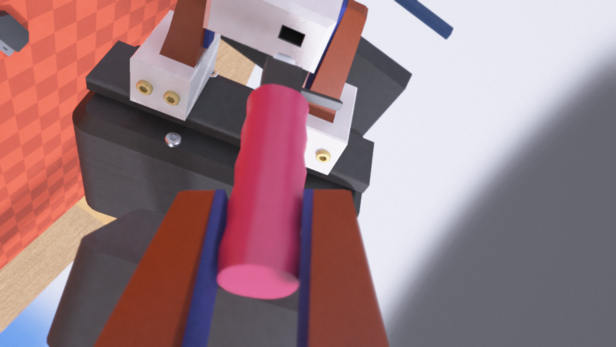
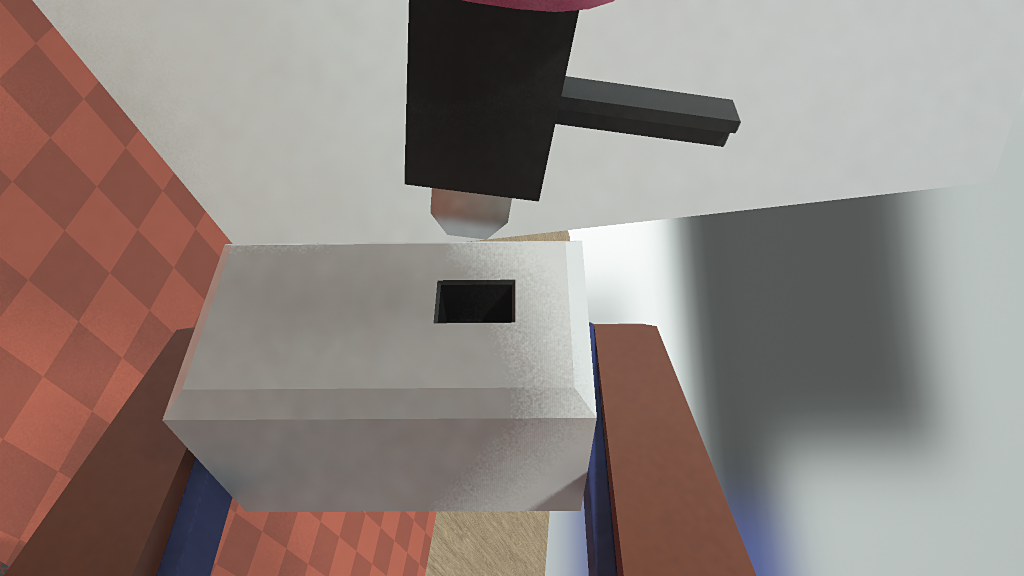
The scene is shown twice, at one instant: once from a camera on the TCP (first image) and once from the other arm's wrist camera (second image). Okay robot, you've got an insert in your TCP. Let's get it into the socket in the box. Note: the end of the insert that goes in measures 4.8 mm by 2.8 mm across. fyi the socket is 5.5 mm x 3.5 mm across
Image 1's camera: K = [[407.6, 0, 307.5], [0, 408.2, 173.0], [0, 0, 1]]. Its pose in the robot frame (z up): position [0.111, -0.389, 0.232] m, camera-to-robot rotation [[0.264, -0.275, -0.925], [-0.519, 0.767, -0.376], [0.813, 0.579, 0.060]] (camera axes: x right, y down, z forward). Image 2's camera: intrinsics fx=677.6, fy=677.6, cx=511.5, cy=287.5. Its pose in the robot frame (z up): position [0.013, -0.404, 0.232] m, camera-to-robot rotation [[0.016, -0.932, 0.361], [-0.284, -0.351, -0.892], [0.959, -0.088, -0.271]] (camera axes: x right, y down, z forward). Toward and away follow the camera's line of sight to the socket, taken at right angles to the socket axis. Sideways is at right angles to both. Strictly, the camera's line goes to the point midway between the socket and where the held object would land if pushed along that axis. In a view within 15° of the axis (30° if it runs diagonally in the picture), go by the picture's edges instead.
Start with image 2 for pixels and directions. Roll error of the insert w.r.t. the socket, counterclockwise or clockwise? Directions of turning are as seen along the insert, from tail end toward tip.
clockwise
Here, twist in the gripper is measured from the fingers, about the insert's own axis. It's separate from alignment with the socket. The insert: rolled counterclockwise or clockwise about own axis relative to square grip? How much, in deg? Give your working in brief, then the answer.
Across its tip, its midline runs from (448, 227) to (487, 231)
Square in the fingers, that would run from (449, 232) to (486, 226)
So it's rolled about 24° clockwise
Final answer: clockwise, 24 degrees
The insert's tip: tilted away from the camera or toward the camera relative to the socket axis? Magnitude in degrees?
toward, 4 degrees
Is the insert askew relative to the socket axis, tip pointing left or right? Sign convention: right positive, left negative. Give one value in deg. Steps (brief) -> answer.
Tip at (467, 229)
10 mm back along its center line: (483, 93)
If it were straight, that would be at (454, 101)
The difference has a component of 29.9 px right
At about 18.55 px/mm, that's 29.9 / 18.55 = 1.6 mm
Its tail end leans asin(1.6 / 10) = 9° that way, so its tip points left
Final answer: -9
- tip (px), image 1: (283, 56)
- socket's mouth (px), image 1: (291, 36)
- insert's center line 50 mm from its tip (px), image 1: (261, 256)
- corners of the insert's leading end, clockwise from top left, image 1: (279, 52), (289, 56), (287, 61), (277, 57)
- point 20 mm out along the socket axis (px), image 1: (269, 91)
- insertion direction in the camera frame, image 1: [0.20, -0.77, 0.60]
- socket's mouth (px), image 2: (475, 300)
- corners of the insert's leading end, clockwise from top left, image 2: (449, 219), (487, 224), (486, 239), (447, 234)
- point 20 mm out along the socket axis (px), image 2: (451, 65)
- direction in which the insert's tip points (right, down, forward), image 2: [-0.13, 0.68, 0.72]
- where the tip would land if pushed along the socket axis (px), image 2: (475, 302)
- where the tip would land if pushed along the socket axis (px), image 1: (291, 36)
